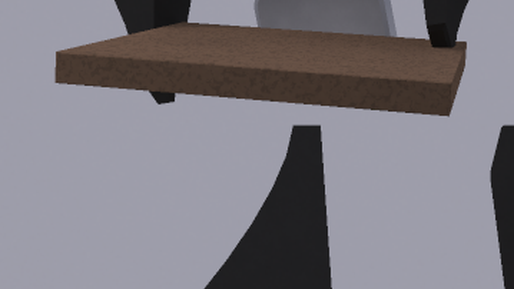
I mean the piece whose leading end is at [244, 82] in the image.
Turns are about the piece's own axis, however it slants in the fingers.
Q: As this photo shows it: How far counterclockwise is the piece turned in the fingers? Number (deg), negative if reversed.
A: -13.7
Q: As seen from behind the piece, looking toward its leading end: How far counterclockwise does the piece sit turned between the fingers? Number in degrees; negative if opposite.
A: +13.7
